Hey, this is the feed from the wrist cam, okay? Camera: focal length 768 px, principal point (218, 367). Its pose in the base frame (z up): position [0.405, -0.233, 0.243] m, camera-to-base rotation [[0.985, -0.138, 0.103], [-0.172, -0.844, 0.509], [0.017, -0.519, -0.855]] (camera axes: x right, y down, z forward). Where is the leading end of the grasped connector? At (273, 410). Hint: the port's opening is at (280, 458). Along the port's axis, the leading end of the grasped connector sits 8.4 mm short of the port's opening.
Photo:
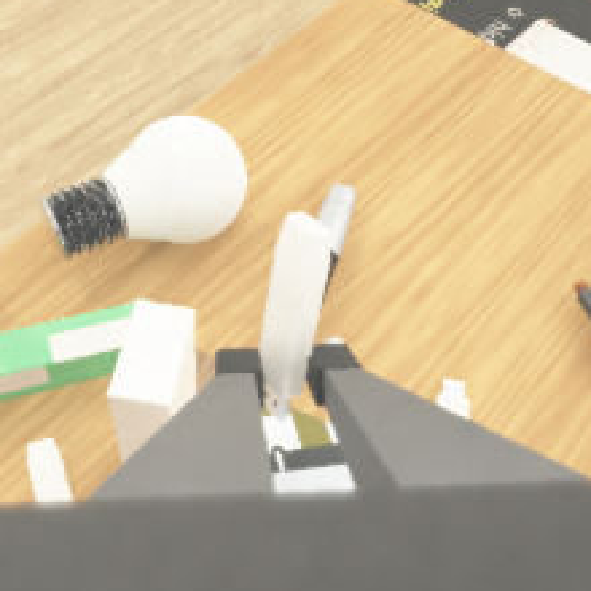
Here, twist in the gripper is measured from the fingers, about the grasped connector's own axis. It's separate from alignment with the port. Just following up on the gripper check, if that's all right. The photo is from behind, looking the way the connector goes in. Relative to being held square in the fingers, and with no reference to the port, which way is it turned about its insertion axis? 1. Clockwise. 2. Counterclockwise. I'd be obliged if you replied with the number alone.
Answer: 2
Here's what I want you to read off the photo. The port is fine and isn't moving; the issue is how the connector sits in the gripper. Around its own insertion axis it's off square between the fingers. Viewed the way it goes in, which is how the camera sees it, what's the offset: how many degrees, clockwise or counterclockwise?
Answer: 28 degrees counterclockwise
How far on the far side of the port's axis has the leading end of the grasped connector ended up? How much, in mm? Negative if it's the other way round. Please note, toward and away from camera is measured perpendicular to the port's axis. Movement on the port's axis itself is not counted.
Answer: 5.5
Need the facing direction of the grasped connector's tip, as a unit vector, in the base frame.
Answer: [-0.16, -0.38, -0.91]
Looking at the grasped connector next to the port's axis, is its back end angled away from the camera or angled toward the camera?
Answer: Away
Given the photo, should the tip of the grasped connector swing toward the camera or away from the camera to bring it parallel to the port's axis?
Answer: Away
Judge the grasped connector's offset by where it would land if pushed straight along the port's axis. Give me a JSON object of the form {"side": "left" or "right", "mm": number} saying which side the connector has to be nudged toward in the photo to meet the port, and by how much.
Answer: {"side": "right", "mm": 1.4}
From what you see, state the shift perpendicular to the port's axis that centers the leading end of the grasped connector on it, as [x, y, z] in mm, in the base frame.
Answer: [0.1, -5.2, 2.2]
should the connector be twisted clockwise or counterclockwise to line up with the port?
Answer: clockwise
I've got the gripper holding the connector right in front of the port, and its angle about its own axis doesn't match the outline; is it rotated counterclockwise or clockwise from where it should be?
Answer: It's rotated 21° counterclockwise from where it should be.
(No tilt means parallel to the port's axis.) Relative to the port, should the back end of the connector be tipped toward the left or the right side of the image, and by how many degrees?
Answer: Toward the left side, 9 degrees
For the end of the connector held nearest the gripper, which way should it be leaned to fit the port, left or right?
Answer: left
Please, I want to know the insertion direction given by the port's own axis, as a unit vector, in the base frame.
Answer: [0.00, -0.40, -0.92]
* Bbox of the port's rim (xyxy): [271, 445, 289, 472]
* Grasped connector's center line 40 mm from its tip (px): (306, 232)
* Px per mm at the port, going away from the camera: 3.3
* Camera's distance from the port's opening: 16.1 cm
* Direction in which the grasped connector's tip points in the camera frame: [-0.11, 0.82, 0.56]
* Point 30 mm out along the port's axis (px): (279, 338)
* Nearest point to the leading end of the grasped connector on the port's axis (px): (280, 427)
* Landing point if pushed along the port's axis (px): (273, 441)
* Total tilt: 9°
